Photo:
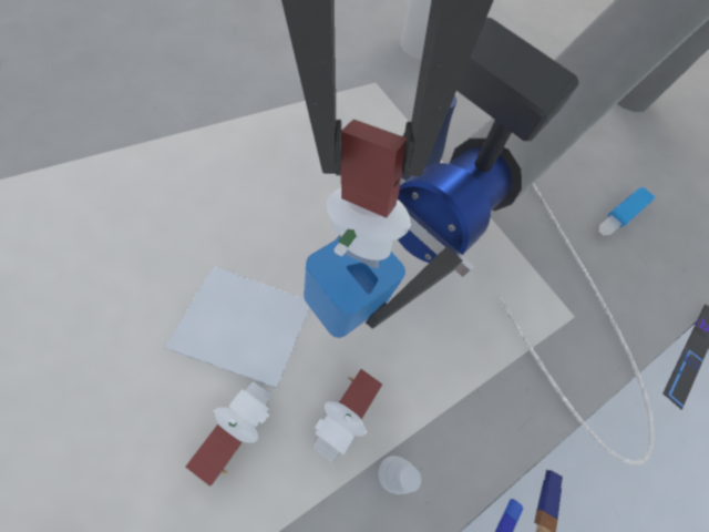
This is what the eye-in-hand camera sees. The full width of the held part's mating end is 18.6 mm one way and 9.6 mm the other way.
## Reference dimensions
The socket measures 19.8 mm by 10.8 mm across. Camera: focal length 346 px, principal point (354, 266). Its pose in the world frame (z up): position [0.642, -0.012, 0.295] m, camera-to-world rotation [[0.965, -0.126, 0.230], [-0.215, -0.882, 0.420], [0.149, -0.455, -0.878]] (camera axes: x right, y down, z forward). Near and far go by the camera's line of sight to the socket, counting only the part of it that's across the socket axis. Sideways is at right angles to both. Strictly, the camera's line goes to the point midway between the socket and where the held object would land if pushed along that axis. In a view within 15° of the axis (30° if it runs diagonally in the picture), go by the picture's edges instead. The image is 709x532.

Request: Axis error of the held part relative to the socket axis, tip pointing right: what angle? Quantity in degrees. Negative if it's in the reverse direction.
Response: 10
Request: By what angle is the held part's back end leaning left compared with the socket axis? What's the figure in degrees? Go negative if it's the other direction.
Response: 10
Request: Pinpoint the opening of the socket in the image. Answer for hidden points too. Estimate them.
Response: (364, 275)
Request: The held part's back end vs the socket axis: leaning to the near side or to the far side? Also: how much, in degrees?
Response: Far side, 6 degrees
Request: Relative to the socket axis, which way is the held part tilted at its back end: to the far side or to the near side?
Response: Far side
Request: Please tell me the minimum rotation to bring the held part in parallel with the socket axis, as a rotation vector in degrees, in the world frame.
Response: [10, 5, 0]
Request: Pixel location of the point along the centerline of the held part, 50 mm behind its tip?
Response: (370, 172)
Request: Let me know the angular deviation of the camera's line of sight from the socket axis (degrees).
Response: 27 degrees
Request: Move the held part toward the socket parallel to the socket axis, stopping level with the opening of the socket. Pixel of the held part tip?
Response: (357, 272)
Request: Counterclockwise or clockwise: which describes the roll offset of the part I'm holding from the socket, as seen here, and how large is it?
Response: Counterclockwise, 20°.
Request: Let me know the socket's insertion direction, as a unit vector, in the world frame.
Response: [0.00, 0.01, -1.00]
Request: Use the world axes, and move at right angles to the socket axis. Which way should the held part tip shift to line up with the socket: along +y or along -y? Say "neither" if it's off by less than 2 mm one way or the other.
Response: -y
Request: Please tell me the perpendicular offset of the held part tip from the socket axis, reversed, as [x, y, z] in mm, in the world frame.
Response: [3.0, -2.6, 0.0]
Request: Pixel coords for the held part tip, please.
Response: (364, 254)
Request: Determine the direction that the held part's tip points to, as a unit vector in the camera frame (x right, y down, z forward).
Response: [-0.02, 0.58, 0.81]
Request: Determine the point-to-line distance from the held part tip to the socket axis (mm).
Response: 3.9 mm
